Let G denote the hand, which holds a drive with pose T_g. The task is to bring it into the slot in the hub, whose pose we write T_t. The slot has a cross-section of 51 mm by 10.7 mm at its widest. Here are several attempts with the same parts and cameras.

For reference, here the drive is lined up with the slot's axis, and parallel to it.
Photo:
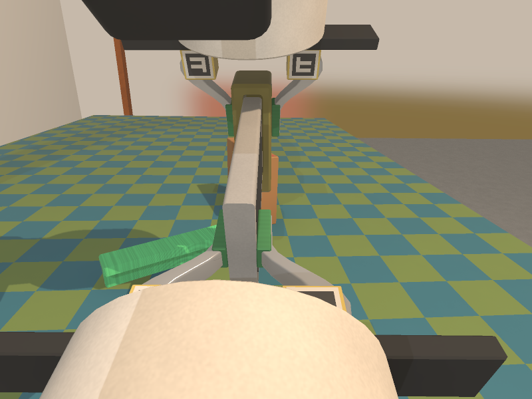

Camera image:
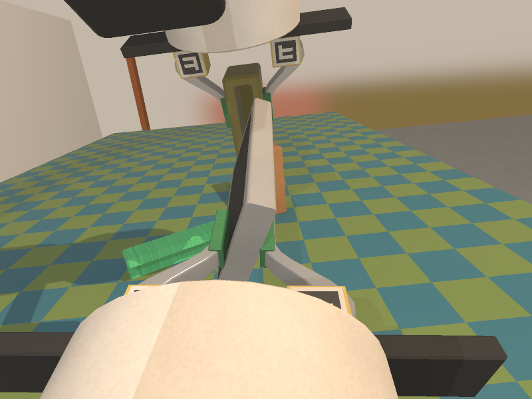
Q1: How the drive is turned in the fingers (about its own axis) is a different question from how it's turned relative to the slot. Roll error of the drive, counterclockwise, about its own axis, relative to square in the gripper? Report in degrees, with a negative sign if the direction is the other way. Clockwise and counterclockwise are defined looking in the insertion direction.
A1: -17
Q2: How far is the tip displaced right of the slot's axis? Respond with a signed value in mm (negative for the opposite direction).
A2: 2.5
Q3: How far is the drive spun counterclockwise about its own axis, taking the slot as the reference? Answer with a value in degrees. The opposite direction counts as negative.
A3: -24
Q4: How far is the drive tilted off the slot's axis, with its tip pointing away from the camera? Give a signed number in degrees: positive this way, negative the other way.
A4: 0
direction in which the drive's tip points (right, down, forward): [0.00, -0.59, 0.81]

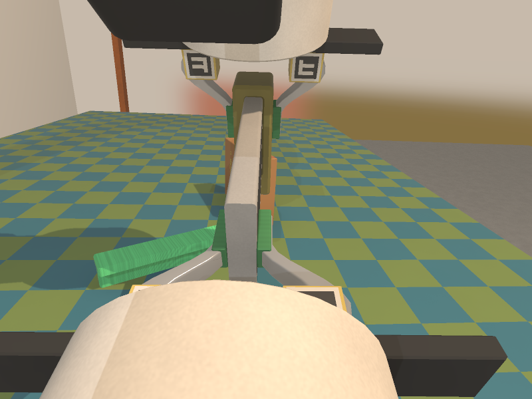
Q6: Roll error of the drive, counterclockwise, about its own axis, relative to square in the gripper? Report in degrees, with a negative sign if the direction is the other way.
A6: -1
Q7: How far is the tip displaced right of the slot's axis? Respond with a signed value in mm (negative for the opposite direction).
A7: -0.3
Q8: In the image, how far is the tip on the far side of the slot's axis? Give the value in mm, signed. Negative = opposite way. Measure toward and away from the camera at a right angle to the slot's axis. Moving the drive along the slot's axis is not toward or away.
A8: -0.1
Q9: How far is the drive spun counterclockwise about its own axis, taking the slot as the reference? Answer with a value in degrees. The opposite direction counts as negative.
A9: 0
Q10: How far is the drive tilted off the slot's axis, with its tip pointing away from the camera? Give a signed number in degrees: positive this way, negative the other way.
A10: 0
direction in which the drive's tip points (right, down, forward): [0.01, -0.59, 0.81]

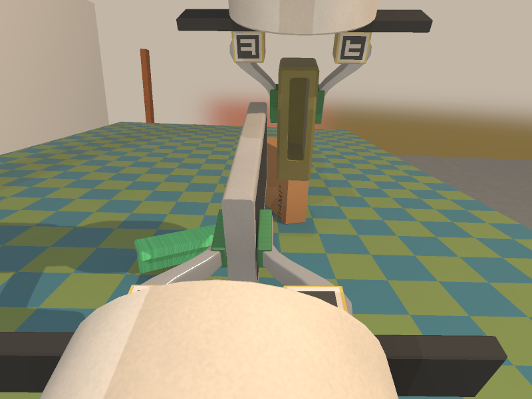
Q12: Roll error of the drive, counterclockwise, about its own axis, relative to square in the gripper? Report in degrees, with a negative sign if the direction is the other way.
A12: 0
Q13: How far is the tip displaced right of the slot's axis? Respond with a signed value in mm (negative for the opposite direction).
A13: -22.0
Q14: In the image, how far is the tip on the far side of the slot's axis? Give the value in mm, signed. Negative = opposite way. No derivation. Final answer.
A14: 12.1
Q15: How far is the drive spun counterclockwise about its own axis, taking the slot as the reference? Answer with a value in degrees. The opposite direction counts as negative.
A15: 0
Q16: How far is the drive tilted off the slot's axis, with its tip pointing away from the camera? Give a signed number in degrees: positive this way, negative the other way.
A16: 0
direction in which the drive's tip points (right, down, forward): [0.05, -0.56, 0.83]

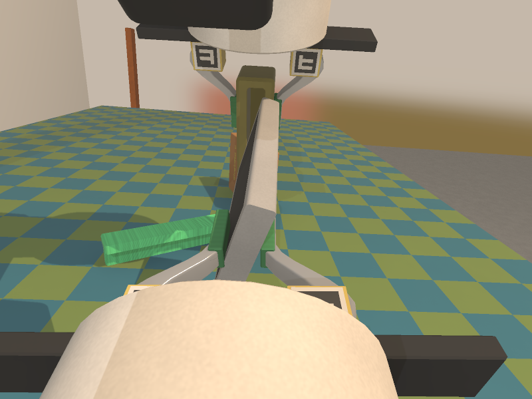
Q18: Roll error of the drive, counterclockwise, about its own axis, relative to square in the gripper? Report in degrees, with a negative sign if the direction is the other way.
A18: -19
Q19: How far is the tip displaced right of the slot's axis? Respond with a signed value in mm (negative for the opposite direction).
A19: 2.5
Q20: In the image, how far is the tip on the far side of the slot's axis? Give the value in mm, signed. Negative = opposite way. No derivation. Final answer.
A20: -0.9
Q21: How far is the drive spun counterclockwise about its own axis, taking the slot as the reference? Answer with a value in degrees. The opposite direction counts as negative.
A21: -16
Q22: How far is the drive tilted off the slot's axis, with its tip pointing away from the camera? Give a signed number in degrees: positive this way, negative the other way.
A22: 0
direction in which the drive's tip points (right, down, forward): [0.04, -0.59, 0.80]
